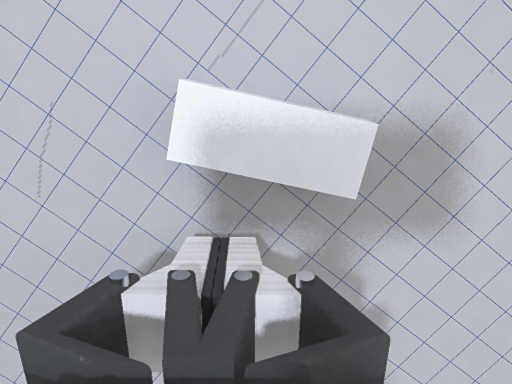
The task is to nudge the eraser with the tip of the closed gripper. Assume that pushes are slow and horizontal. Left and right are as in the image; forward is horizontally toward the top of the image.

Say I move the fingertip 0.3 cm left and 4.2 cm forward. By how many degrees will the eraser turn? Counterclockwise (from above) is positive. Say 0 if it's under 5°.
-37
